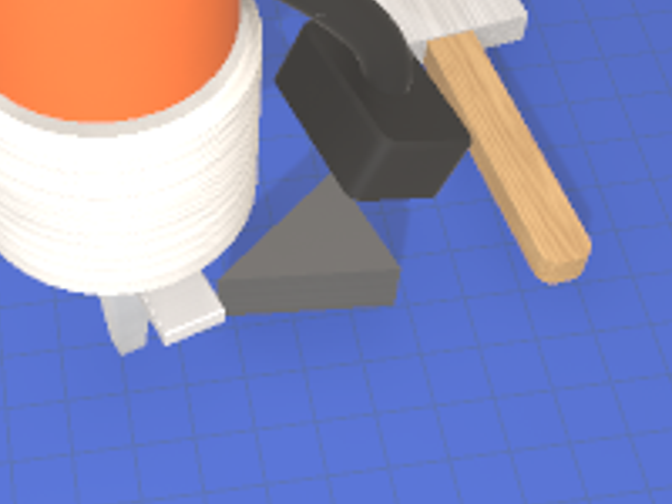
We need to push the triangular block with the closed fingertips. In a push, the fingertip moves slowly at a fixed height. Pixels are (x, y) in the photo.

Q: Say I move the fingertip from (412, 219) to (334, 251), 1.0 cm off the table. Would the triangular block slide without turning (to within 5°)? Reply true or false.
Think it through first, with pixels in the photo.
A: In the photo, it goes mostly left.
The center of mass is at (315, 257).
The push's line passes through the center of mass.
Pushing left, through the center of mass, slides it with almost no turn.
Answer: true
